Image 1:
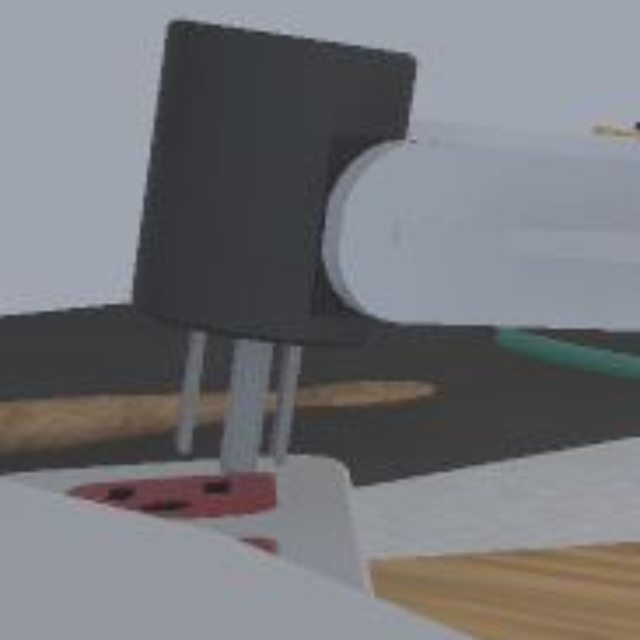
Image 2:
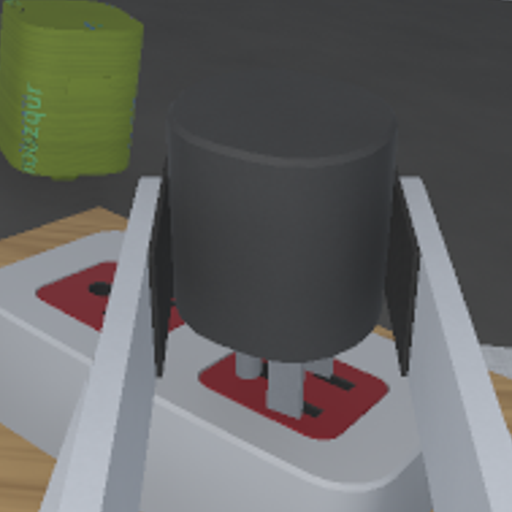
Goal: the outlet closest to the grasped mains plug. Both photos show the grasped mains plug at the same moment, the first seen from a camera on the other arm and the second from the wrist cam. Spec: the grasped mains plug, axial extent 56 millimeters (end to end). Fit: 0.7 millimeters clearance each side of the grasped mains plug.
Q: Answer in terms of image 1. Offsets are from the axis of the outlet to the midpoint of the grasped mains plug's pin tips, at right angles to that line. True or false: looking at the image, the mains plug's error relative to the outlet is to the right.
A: True
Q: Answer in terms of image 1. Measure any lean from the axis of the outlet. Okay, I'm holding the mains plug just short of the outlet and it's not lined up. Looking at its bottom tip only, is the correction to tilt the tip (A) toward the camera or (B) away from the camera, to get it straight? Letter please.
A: A
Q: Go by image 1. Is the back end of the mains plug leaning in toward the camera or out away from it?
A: toward
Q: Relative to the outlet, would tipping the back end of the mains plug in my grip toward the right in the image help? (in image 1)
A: No
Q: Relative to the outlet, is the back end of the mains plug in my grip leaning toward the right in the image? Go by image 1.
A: Yes
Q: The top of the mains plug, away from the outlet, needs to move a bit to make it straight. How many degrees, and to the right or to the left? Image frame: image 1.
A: 12° to the left
